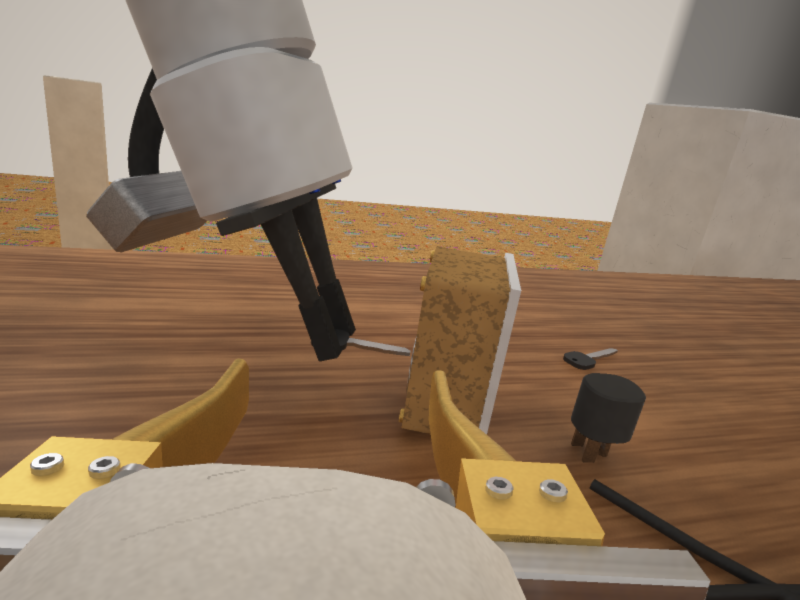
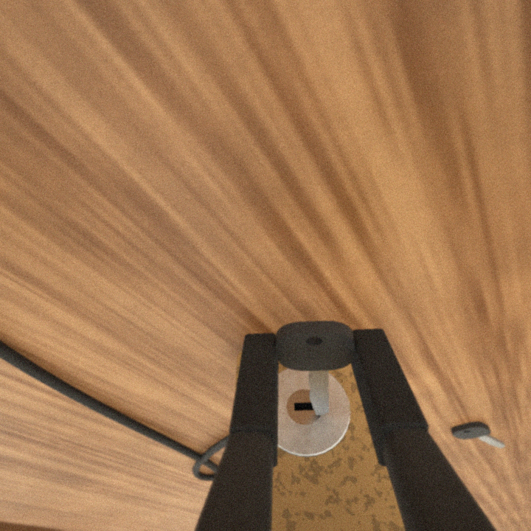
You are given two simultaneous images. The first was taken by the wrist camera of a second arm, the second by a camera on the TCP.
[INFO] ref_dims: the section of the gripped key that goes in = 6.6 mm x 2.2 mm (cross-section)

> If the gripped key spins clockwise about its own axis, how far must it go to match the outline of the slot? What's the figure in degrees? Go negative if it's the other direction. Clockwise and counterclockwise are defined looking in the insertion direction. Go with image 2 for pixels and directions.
-2

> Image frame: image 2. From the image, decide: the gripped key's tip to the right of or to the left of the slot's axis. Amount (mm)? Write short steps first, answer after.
Tip at [319, 411], slot at [304, 406]
Gap along the axis ≈ 2.0 mm
Pushed straight in, it lands at [319, 414]
Its miss has a component of 14.3 px to the right
Scale that way ≈ 2.88 px/mm
Offset = 14.3 / 2.88 = 5.0 mm
=> 5.0 mm right

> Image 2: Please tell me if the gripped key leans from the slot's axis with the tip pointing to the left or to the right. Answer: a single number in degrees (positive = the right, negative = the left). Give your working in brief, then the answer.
Tip at [319, 411]
50 mm back along its center line: [313, 334]
If it were straight, that would be at [319, 333]
The difference has a component of 5.3 px to the left
At about 4.18 px/mm, that's 5.3 / 4.18 = 1.3 mm
Its tail end leans asin(1.3 / 50) = 1° that way, so its tip points to the right
=> 1

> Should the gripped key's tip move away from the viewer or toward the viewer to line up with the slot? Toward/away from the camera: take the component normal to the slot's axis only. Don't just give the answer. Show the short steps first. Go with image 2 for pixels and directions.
Image 2: tip at [319, 411], slot at [304, 406]
Image 1: tip at [410, 353], slot at [411, 363]
Let g be the gap along the axis, d the offset away from image 2's camera, and s the offset to the right in image 2
s ≈ 5.0 mm
In image 2 it looks -1.9 mm out along the axis: 0.36 g + 0.93 d - 0.05 s = -1.9
In image 1 it looks 1.8 mm out along the axis: 1.0 g - 0.02 d - 0.04 s = 1.8
Solving: g = 1.9 mm, d = -2.5 mm
=> away

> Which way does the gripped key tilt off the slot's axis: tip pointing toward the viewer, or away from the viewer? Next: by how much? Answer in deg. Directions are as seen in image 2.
0°
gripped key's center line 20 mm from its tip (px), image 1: [373, 346]
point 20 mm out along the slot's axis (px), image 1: [374, 355]
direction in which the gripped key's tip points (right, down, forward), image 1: [0.98, 0.17, -0.07]
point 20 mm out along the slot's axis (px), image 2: [302, 381]
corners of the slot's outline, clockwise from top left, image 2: [293, 402], [314, 402], [315, 410], [294, 410]
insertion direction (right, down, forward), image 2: [0.11, 0.67, 0.73]
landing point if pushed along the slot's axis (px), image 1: [413, 354]

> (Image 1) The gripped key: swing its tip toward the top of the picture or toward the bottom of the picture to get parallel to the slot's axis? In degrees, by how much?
1° down
